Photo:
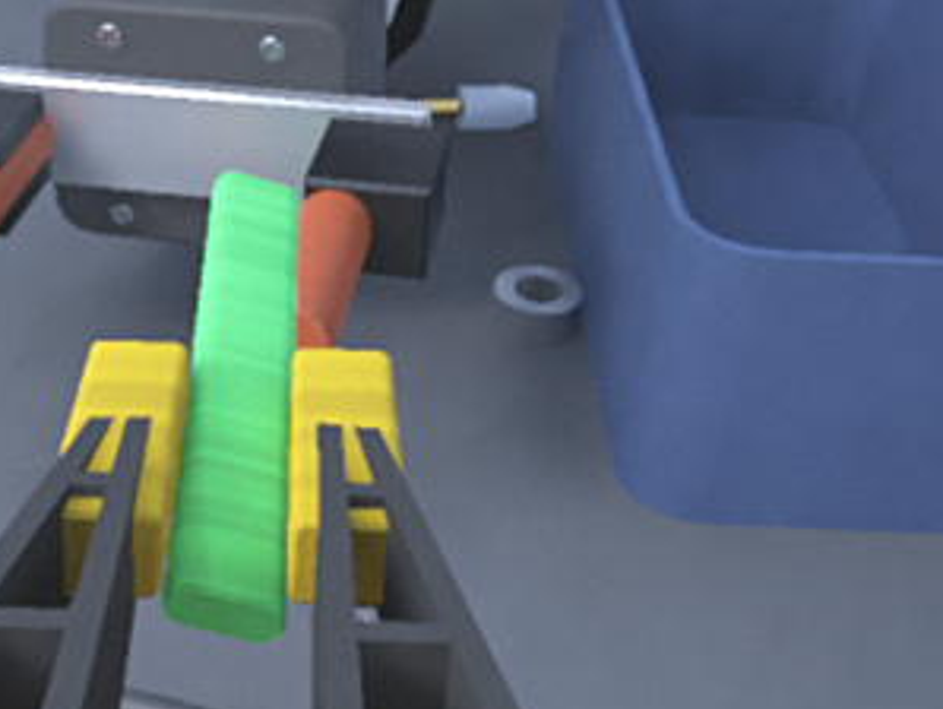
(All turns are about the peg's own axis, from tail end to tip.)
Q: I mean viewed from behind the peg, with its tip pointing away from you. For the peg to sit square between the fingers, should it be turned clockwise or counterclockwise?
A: counterclockwise
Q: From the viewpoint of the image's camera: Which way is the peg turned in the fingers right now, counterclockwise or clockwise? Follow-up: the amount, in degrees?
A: clockwise, 15.0°
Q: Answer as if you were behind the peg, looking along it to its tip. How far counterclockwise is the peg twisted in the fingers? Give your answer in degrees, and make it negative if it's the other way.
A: -15.0
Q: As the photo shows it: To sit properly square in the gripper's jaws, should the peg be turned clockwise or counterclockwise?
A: counterclockwise
